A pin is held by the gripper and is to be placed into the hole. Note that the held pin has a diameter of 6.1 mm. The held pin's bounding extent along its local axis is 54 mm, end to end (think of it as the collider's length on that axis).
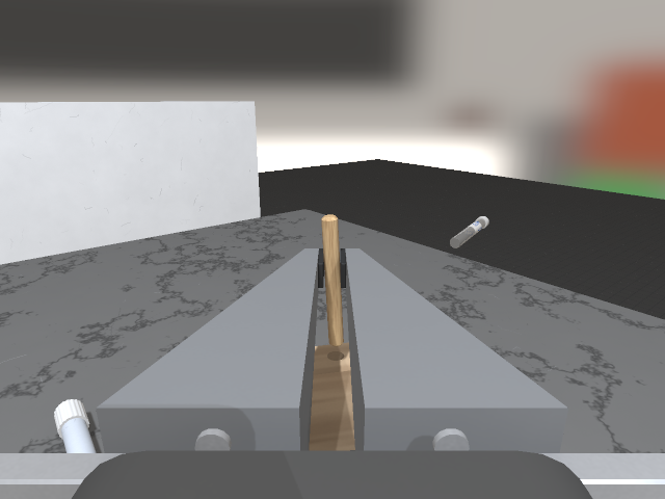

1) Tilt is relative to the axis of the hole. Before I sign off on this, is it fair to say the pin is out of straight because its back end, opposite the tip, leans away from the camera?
No

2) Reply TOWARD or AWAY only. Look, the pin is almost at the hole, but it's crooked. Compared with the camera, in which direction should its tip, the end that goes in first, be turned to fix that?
TOWARD

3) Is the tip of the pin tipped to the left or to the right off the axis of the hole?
Right

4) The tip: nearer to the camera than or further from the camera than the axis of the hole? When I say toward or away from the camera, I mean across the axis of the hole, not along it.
Nearer

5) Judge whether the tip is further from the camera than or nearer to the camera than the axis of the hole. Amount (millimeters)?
4 mm nearer
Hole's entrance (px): (335, 355)
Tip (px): (336, 343)
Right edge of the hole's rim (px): (344, 355)
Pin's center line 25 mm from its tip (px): (333, 288)
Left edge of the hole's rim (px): (327, 355)
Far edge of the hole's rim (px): (335, 351)
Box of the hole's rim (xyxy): [327, 351, 344, 360]
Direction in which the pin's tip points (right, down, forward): [0.05, 0.94, 0.35]
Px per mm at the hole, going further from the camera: 1.3
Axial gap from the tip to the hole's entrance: 8 mm
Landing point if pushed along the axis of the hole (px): (336, 361)
